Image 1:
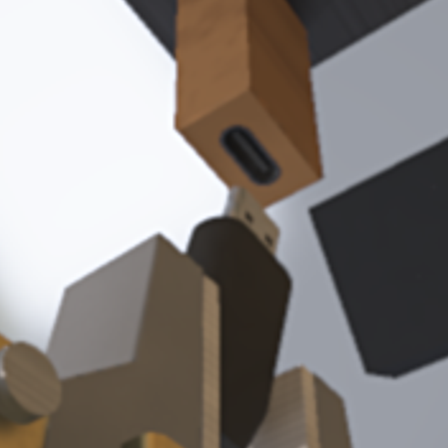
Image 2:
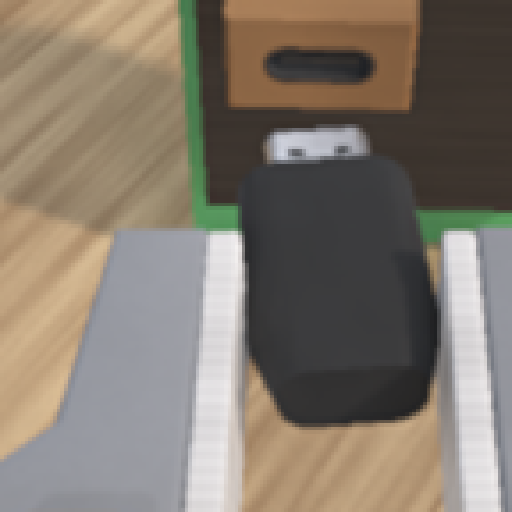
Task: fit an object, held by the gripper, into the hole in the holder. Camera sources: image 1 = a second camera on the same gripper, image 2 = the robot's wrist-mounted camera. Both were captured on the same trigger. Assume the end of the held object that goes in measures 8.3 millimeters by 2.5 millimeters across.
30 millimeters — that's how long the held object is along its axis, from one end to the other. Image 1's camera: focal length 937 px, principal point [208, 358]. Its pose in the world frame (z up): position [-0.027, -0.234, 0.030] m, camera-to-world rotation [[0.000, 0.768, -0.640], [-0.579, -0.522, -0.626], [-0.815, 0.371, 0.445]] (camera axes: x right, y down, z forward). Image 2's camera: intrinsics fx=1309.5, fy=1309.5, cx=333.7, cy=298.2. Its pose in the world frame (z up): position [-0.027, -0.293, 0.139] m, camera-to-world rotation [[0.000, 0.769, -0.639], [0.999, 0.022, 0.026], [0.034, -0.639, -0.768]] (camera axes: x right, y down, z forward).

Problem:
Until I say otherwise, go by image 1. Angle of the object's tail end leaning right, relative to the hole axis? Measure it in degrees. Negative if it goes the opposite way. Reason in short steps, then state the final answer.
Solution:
Leading end at [254, 211]
10 mm back along its center line: [238, 277]
If it were straight, that would be at [258, 276]
The difference has a component of 19.7 px left
At about 9.73 px/mm, that's 19.7 / 9.73 = 2.0 mm
Its tail end leans asin(2.0 / 10) = 12° that way, so its leading end points right
Final answer: -12
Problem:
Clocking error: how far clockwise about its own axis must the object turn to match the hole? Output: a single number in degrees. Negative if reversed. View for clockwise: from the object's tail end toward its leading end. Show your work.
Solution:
Across its leading end, its midline runs from [232, 186] to [275, 236]
Matched to the hole, that would run from [234, 185] to [274, 236]
So it's rolled about 2° counterclockwise
Final answer: +2
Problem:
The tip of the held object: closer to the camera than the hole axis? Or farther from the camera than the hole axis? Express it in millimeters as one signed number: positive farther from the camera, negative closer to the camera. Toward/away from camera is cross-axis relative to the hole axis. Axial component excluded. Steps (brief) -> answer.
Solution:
Image 1: leading end at [254, 211], hole at [250, 156]
Image 2: leading end at [316, 142], hole at [320, 65]
Let g be the gap along the axis, d the offset away from image 1's camera, and s the offset to the right in image 1
s ≈ 0.2 mm
In image 1 it looks 6.0 mm out along the axis: 0.62 g + 0.79 d = 6.0
In image 2 it looks 6.1 mm out along the axis: 0.65 g - 0.41 d + 0.65 s = 6.1
Solving: g = 9.3 mm, d = 0.3 mm
Final answer: +0.3
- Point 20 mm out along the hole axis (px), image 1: [256, 279]
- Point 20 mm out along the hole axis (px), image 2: [318, 237]
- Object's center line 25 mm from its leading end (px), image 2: [346, 346]
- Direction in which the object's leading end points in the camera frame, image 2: [-0.09, -0.64, 0.77]
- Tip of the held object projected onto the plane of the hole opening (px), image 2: [317, 66]
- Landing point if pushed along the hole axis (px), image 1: [252, 157]
